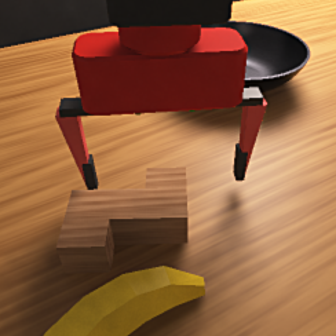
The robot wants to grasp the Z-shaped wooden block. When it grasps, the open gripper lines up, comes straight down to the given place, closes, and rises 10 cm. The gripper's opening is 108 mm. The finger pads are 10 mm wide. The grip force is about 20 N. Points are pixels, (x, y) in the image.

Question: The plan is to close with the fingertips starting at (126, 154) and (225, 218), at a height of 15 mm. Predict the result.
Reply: It slips out as the fingers close.
